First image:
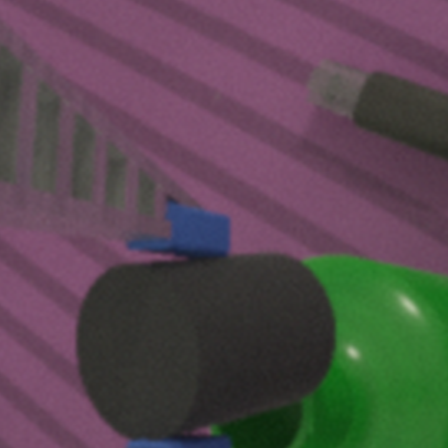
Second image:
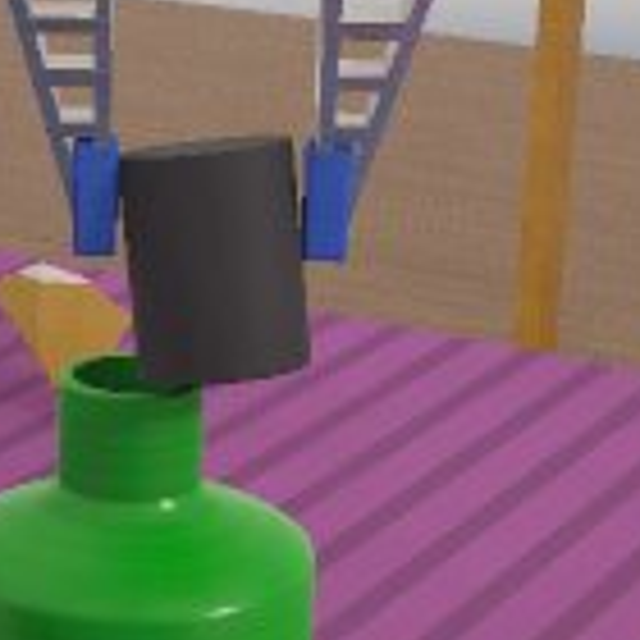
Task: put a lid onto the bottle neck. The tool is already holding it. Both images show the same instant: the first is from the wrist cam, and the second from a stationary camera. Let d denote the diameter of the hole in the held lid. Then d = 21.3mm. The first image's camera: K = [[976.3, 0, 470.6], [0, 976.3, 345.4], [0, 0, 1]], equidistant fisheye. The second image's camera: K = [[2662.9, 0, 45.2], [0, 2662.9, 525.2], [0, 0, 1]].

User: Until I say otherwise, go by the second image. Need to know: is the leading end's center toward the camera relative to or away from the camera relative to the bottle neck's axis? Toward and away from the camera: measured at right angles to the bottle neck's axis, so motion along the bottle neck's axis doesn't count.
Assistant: Toward

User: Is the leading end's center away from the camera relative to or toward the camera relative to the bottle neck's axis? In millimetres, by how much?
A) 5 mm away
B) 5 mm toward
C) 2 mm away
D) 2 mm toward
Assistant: B

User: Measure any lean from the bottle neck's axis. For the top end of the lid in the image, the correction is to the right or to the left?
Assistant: right

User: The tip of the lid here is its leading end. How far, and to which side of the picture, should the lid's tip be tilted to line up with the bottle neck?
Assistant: 7° to the left

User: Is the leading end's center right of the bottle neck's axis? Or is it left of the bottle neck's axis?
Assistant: Right

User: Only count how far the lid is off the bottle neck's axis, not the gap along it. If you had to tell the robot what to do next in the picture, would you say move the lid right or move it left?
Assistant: I'd say move it left.

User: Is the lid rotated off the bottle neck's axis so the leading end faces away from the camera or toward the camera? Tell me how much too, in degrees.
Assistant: Toward, 9 deg

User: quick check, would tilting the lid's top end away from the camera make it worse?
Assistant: yes
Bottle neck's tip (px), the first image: [257, 408]
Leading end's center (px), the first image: [275, 328]
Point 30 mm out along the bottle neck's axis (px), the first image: [146, 421]
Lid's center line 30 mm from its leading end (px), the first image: [137, 353]
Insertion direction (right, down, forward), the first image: [0.30, 0.00, 0.95]
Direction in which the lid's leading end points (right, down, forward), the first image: [0.45, -0.12, 0.88]
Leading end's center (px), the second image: [225, 370]
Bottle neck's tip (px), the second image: [131, 374]
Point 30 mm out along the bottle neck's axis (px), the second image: [136, 164]
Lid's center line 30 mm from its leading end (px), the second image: [204, 152]
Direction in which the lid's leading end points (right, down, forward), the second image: [0.11, 0.97, 0.21]
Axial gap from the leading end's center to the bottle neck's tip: 3 mm
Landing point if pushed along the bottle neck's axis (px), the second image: [224, 387]
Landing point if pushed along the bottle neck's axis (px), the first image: [282, 328]
